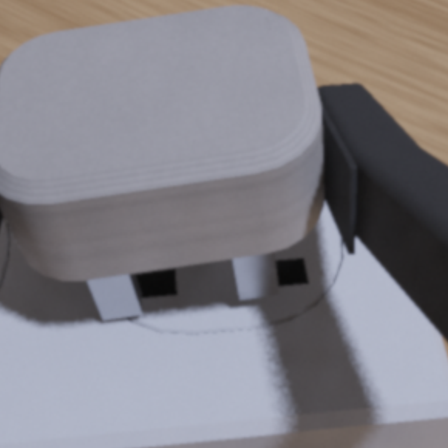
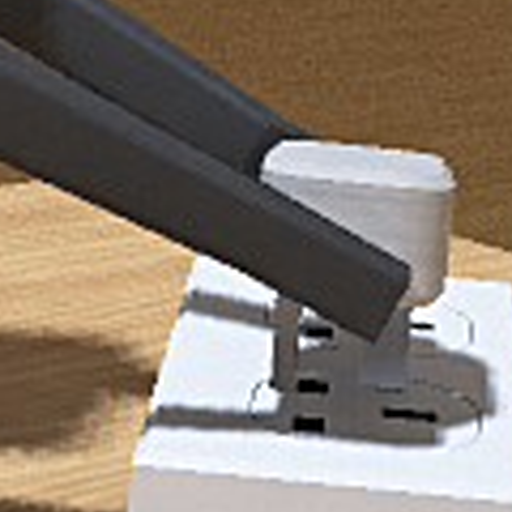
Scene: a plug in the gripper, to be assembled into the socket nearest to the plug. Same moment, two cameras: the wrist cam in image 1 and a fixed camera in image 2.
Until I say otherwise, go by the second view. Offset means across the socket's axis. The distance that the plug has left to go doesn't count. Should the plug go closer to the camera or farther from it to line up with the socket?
Closer
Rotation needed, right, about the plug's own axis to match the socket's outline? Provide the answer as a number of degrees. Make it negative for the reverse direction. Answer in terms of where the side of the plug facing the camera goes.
0.0
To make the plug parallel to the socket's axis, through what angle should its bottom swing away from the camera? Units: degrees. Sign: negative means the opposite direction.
6.6
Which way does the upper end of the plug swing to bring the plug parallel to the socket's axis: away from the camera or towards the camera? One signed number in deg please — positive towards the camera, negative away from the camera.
6.6
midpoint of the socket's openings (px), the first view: (214, 232)
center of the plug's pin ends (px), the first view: (186, 250)
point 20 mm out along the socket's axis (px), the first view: (213, 157)
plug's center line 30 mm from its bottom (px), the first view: (156, 130)
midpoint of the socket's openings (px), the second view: (366, 410)
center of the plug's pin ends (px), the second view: (338, 383)
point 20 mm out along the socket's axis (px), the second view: (376, 295)
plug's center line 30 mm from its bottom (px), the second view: (355, 209)
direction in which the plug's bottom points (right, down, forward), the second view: [-0.10, 0.99, -0.03]
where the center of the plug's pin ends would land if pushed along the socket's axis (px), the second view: (336, 398)
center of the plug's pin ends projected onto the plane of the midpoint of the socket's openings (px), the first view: (186, 259)
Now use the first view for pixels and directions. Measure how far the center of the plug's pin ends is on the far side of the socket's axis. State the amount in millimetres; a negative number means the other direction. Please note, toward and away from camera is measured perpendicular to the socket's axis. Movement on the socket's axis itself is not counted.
-5.5
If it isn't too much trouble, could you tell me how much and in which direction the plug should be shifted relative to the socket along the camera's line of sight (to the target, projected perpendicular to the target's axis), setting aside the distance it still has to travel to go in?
5.5 mm away from the camera
